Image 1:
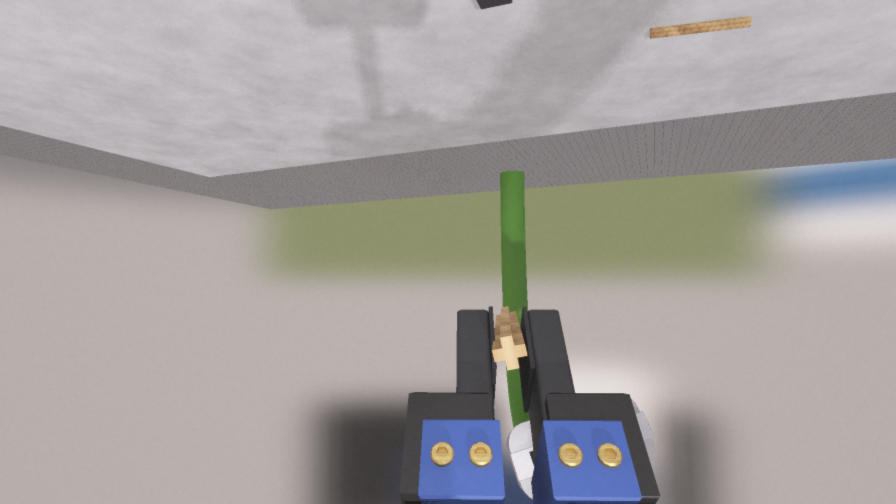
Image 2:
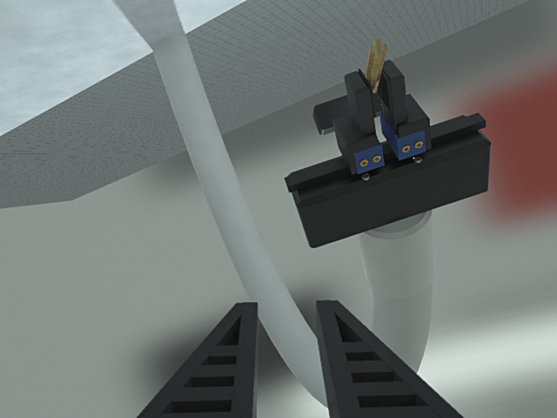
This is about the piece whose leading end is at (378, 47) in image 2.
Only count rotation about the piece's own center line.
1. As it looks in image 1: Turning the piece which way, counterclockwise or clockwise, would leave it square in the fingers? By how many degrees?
clockwise, 12.4 degrees
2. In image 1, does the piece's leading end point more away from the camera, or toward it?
away
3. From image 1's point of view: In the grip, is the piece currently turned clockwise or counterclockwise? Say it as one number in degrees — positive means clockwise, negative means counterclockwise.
-12.4
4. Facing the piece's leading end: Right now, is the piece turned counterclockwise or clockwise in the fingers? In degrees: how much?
clockwise, 12.4 degrees
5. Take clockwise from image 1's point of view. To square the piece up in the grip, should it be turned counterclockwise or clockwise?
clockwise
